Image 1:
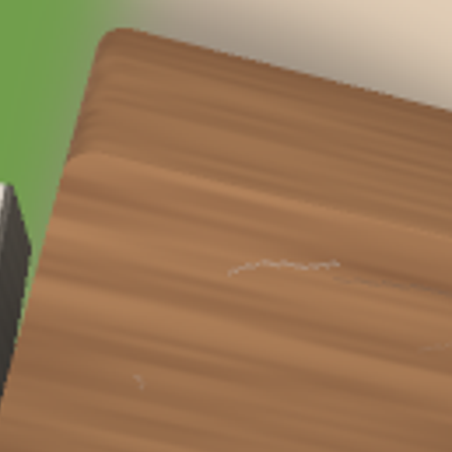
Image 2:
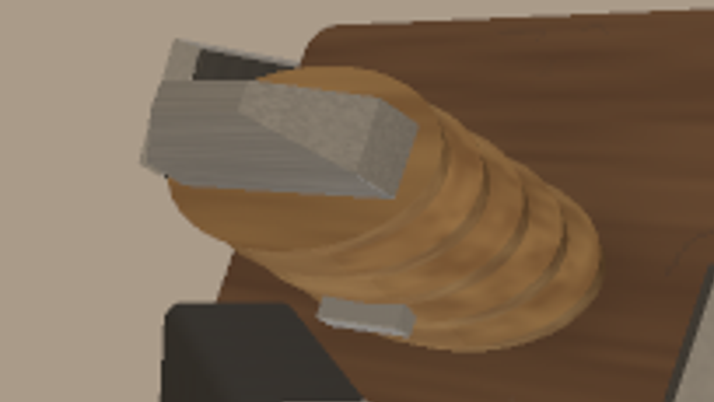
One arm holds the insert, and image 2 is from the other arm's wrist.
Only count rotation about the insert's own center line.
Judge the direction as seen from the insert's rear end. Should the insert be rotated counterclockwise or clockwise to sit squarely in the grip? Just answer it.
counterclockwise
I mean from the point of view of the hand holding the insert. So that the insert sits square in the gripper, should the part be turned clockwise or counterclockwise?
counterclockwise
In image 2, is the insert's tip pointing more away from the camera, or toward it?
toward
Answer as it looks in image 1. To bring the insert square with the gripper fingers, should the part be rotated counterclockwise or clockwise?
counterclockwise
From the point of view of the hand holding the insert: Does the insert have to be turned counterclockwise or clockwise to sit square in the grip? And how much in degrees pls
counterclockwise, 17 degrees
